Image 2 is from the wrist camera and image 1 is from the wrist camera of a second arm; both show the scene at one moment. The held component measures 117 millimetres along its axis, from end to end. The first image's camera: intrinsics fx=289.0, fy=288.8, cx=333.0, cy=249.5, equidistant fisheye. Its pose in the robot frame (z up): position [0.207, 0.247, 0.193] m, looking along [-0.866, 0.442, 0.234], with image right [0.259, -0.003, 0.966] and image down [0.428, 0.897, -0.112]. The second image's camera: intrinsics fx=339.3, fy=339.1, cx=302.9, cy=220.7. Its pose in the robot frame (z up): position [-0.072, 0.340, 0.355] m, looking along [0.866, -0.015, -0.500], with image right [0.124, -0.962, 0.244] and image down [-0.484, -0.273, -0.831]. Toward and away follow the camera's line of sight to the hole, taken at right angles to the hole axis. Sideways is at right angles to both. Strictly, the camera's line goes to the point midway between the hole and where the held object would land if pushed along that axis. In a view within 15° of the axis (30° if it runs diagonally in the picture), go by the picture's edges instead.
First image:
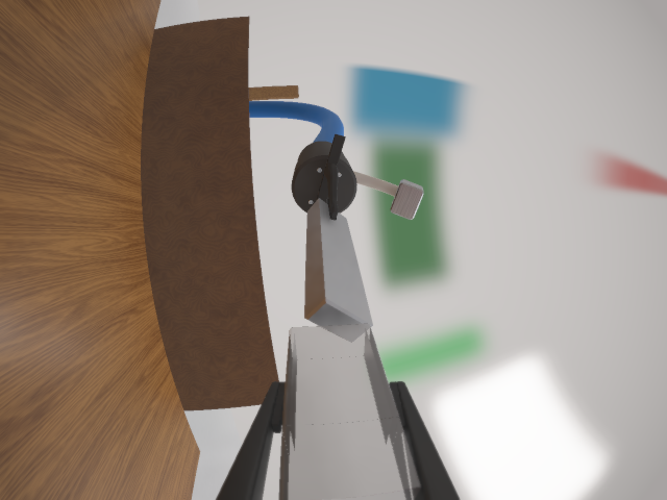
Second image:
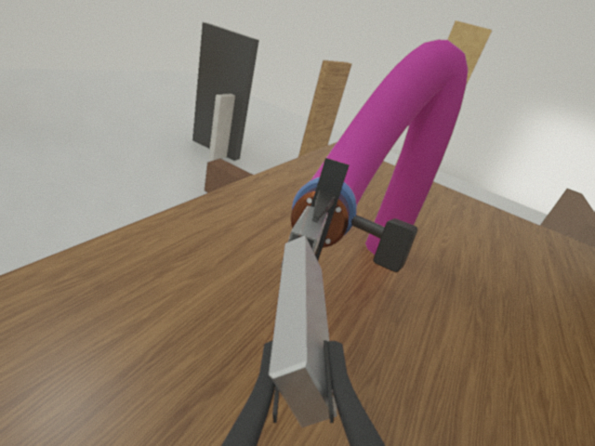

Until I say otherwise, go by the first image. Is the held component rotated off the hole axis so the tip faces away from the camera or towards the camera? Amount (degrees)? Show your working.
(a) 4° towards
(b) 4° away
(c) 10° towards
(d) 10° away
Tip at [339, 324]
50 mm back along its center line: [332, 261]
If it were straight, that would be at [331, 274]
The difference has a component of 13.9 px towards the camera
At about 1.58 px/mm, that's 13.9 / 1.58 = 8.8 mm
Its tail end leans asin(8.8 / 50) = 10° that way, so its tip points away from the camera
Final answer: d
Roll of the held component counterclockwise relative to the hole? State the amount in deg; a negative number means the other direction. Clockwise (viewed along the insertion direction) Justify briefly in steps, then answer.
Across its tip, its midline runs from [331, 331] to [349, 316]
Matched to the hole, that would run from [339, 333] to [340, 314]
So it's rolled about 40° counterclockwise
Final answer: 40
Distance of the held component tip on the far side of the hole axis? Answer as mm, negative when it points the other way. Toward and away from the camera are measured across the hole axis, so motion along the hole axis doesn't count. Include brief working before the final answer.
The first image: tip at [339, 324], hole at [330, 343]
The second image: tip at [303, 256], hole at [298, 255]
Let g be the gap along the axis, d the offset away from the first image's camera, and s the offset to the right in the first image
s ≈ 5.1 mm
In the first image it looks 8.1 mm out along the axis: 0.63 g - 0.78 d + 0.03 s = 8.1
In the second image it looks 3.5 mm across the axis (right is positive): -1.0 d - 0.04 s = 3.5
Solving: g = 8.0 mm, d = -3.7 mm
Final answer: -3.7
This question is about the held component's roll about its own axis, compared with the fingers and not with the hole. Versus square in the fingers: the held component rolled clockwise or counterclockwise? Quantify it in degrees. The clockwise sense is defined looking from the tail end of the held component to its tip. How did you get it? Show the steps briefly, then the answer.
Across its tip, its midline runs from [331, 331] to [349, 316]
Square in the fingers, that would run from [336, 333] to [343, 314]
So it's rolled about 24° counterclockwise
Final answer: Counterclockwise, 24°
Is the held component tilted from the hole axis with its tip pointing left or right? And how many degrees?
Left, 2°
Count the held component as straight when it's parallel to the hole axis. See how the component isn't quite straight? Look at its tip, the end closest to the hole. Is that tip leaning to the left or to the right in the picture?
Left
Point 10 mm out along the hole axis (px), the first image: [328, 329]
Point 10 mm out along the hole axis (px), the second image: [295, 261]
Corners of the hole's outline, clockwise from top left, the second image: [292, 234], [314, 241], [303, 276], [282, 269]
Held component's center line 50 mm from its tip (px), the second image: [303, 295]
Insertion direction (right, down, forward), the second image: [0.17, -0.29, 0.94]
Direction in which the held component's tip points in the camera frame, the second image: [0.00, -0.33, 0.94]
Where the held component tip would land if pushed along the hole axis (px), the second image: [305, 251]
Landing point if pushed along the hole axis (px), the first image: [341, 335]
